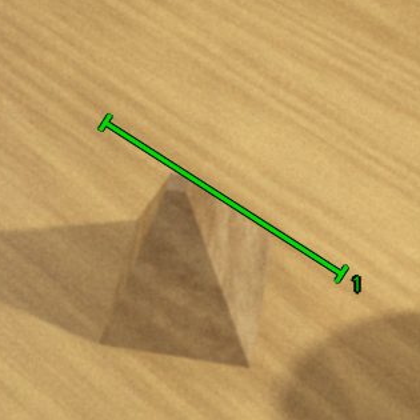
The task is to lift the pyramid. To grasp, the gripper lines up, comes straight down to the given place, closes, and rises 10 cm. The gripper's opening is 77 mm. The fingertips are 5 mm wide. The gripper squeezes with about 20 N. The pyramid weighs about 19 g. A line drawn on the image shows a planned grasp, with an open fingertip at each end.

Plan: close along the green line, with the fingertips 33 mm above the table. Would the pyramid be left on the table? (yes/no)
yes
